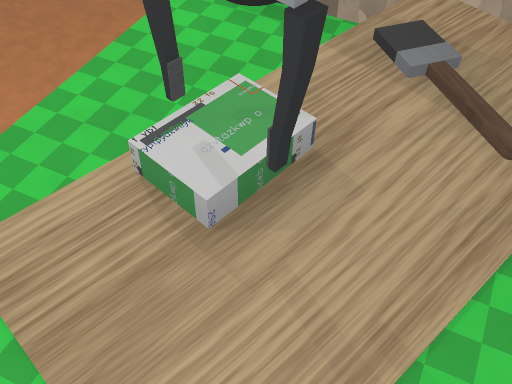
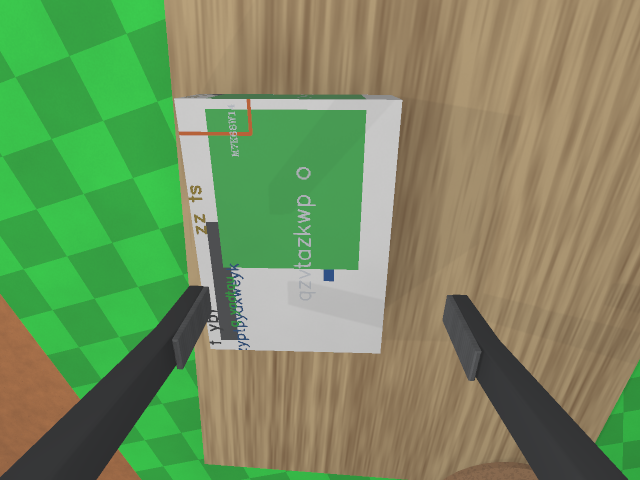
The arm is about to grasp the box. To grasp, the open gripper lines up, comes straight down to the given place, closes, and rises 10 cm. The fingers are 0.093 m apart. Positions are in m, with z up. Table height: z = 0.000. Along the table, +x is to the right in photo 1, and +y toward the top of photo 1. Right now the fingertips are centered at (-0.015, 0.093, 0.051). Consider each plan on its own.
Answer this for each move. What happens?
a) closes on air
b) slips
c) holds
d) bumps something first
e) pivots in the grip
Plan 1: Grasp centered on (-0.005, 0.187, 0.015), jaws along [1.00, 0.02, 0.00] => b
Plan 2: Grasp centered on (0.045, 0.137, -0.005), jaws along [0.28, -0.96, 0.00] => d
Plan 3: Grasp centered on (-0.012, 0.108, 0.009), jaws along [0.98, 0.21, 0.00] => d
